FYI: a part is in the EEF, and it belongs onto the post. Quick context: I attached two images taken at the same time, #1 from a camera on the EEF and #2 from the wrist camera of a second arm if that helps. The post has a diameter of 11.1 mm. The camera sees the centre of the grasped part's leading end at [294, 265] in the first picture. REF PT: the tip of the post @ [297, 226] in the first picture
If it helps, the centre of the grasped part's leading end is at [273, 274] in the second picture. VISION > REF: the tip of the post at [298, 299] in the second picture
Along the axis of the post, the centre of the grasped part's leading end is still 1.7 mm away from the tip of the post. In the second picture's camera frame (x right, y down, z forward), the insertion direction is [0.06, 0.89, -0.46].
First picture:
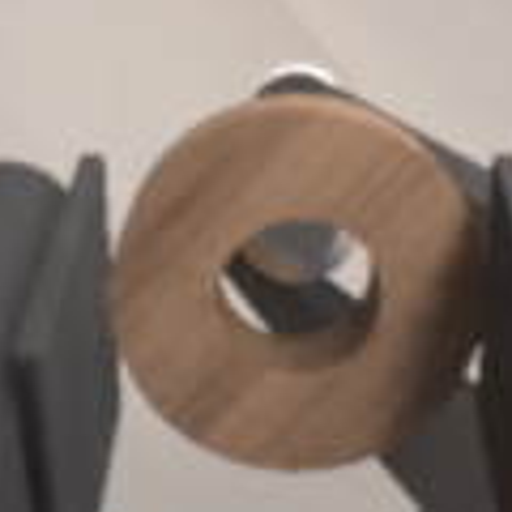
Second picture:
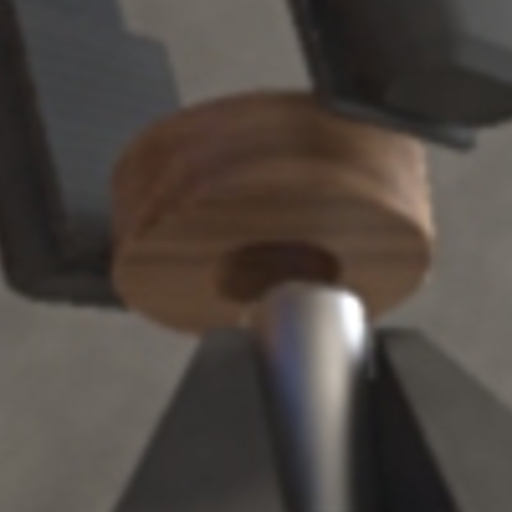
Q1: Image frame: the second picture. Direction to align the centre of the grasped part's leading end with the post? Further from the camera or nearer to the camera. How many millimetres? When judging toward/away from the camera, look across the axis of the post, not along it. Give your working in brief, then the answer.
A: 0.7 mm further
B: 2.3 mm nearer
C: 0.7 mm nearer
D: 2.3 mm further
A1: The second picture: leading end at [273, 274], post at [298, 299]
The first picture: leading end at [294, 265], post at [297, 226]
Let g be the gap along the axis, d the offset away from the second picture's camera, and s the offset to the right in the second picture
s ≈ -2.0 mm
In the second picture it looks 2.6 mm out along the axis: 0.88 g - 0.48 d = 2.6
In the first picture it looks 3.3 mm out along the axis: 0.22 g - 0.78 d - 0.58 s = 3.3
Solving: g = 1.7 mm, d = -2.3 mm
So: D
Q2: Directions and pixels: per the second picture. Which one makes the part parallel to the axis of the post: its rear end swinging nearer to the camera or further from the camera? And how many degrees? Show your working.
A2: Leading end at [273, 274]
10 mm back along its center line: [266, 181]
If it were straight, that would be at [263, 182]
The difference has a component of 1.4 px nearer to the camera
At about 5.75 px/mm, that's 1.4 / 5.75 = 0.2 mm
Its rear end leans asin(0.2 / 10) = 1° that way, so its leading end points further from the camera
So: 1° further
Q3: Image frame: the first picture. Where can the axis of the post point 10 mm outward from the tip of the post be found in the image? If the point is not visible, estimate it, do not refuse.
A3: [297, 254]
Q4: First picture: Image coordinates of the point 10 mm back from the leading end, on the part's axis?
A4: [299, 297]
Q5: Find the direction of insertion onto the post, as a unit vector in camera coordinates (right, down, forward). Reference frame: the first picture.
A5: [0.00, -0.02, 1.00]
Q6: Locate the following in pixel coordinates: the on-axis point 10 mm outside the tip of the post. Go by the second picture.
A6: [287, 208]
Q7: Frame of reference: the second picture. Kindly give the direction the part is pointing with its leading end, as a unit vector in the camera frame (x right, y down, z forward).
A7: [0.04, 0.90, -0.43]
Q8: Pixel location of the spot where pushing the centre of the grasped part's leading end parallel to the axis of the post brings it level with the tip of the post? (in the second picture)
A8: [275, 290]
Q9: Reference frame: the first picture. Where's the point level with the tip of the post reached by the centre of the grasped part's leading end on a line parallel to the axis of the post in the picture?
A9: [294, 260]
